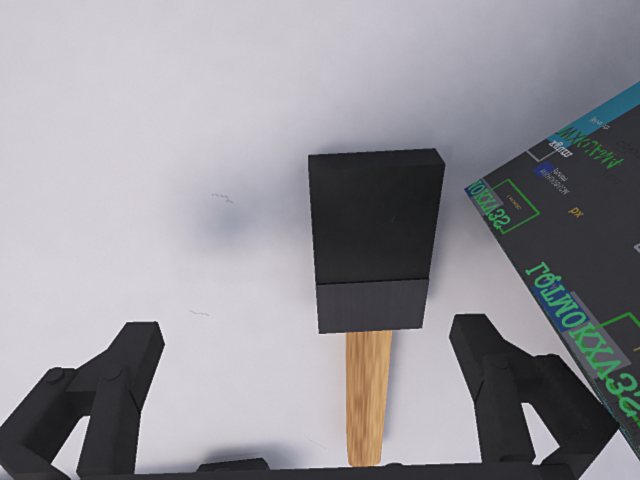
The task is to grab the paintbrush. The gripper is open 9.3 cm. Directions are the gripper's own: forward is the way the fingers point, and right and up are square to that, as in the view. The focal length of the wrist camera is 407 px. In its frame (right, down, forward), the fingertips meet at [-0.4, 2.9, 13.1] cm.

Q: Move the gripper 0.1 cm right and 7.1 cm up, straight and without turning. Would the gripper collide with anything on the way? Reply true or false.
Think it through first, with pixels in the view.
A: Path of the gripper's tip: [308, 330] to [308, 109]
Height above the table: 3.4 cm to 3.4 cm
After 0.1 cm, a finger hits the box at [621, 422].
Answer: true
